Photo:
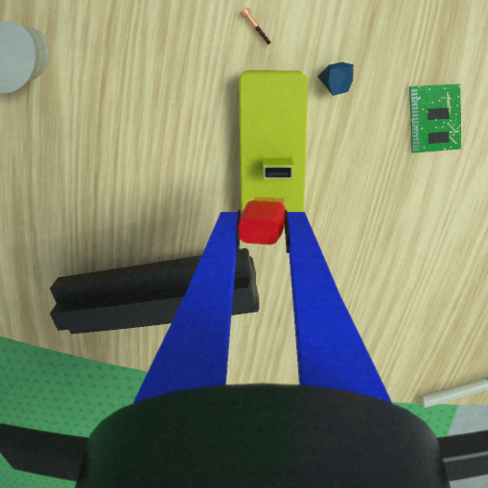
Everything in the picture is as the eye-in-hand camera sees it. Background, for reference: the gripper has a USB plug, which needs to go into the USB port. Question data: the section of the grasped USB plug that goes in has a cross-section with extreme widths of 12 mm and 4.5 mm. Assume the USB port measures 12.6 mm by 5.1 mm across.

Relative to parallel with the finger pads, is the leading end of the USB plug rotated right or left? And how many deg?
8 degrees right
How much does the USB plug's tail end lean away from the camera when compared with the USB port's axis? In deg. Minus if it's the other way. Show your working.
Leading end at (269, 202)
20 mm back along its center line: (262, 221)
If it were straight, that would be at (270, 222)
The difference has a component of 1.1 px towards the camera
At about 2.55 px/mm, that's 1.1 / 2.55 = 0.4 mm
Its tail end leans asin(0.4 / 20) = 1° that way, so its leading end points away from the camera
Final answer: -1
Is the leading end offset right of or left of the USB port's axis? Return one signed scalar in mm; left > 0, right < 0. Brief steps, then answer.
Leading end at (269, 202), USB port at (278, 172)
Gap along the axis ≈ 41.0 mm
Pushed straight in, it lands at (268, 172)
Its miss has a component of 9.6 px left
Scale that way ≈ 2.05 px/mm
Offset = 9.6 / 2.05 = 4.7 mm
Final answer: +4.7
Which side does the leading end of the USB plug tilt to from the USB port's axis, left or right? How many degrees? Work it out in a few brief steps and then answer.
Leading end at (269, 202)
20 mm back along its center line: (262, 221)
If it were straight, that would be at (270, 222)
The difference has a component of 8.0 px left
At about 2.78 px/mm, that's 8.0 / 2.78 = 2.9 mm
Its tail end leans asin(2.9 / 20) = 8° that way, so its leading end points right
Final answer: 8 degrees right
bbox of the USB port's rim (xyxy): [265, 167, 291, 177]
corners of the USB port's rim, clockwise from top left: (265, 167), (291, 167), (290, 177), (265, 177)
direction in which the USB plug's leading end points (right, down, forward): [0.15, -0.39, 0.91]
